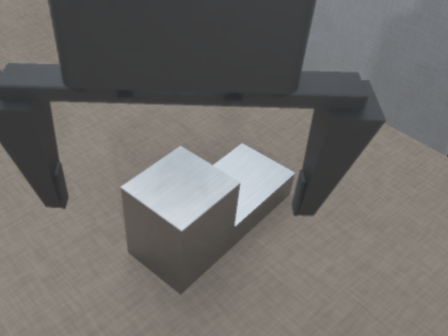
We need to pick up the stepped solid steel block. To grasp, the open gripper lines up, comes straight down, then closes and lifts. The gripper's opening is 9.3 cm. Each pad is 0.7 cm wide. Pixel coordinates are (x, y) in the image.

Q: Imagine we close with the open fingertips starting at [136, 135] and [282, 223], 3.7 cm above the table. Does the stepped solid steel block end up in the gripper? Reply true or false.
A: true
